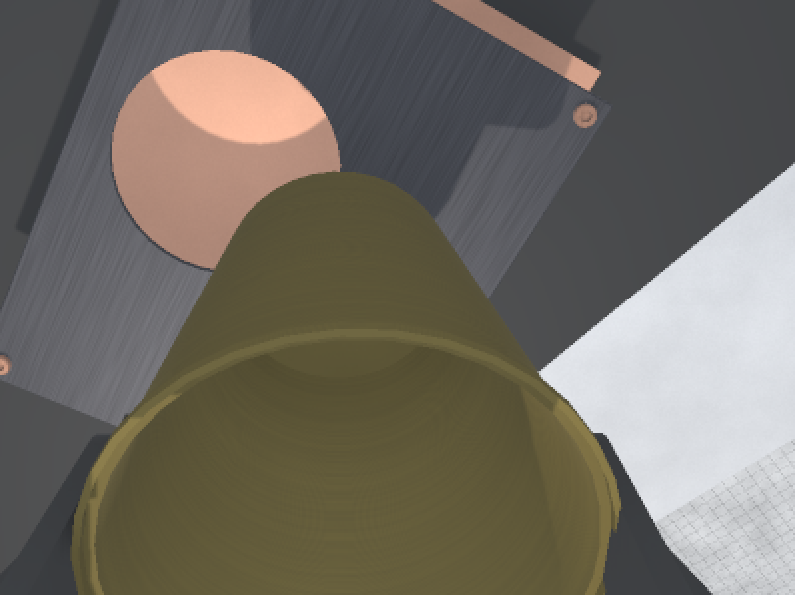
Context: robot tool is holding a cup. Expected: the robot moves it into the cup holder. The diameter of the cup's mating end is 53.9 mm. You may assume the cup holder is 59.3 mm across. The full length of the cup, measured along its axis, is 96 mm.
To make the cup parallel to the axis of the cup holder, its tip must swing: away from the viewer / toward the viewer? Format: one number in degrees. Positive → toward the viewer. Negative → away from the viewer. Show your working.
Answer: If it were straight, the cup would be seen about 23° from end-on
It's seen about 24° from end-on
Its tail end leans 24 - 23 = 1° away from the viewer, so its tip points toward the viewer
So: -1
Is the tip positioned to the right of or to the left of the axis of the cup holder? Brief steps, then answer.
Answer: Tip at (339, 281), cup holder at (225, 168)
Gap along the axis ≈ 32.0 mm
Pushed straight in, it lands at (340, 234)
Its miss has a component of 126.4 px to the right
Scale that way ≈ 3.81 px/mm
Offset = 126.4 / 3.81 = 33.2 mm
So: Right
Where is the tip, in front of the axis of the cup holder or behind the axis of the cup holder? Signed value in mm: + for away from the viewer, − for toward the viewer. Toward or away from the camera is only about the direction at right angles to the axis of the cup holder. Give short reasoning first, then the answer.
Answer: Tip at (339, 281), cup holder at (225, 168)
Gap along the axis ≈ 32.0 mm
Pushed straight in, it lands at (340, 234)
Its miss has a component of 37.6 px away from the viewer
Scale that way ≈ 3.59 px/mm
Offset = 37.6 / 3.59 = 10.5 mm
So: +10.5
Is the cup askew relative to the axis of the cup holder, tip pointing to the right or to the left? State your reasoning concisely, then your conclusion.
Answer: Tip at (339, 281)
50 mm back along its center line: (344, 393)
If it were straight, that would be at (335, 389)
The difference has a component of 9.6 px to the right
At about 5.43 px/mm, that's 9.6 / 5.43 = 1.8 mm
Its tail end leans asin(1.8 / 50) = 2° that way, so its tip points to the left
So: Left
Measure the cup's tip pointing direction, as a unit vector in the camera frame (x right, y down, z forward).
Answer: [-0.07, -0.45, 0.89]
